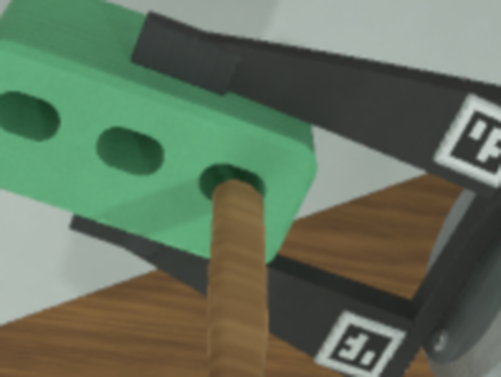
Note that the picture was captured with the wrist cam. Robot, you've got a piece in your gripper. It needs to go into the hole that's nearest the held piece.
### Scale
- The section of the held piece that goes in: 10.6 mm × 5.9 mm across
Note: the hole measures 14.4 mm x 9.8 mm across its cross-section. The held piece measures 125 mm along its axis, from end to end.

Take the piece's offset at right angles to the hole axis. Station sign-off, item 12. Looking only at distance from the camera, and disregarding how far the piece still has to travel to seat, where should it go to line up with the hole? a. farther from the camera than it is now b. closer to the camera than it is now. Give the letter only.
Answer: a

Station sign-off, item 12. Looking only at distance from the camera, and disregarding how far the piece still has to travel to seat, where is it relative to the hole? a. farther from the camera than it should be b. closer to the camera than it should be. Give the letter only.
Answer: b

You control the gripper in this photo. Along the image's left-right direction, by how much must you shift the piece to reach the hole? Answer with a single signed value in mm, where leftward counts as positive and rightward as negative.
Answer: +1.3 mm

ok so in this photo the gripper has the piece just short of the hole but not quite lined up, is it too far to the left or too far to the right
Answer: too far to the right

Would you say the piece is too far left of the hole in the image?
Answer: No
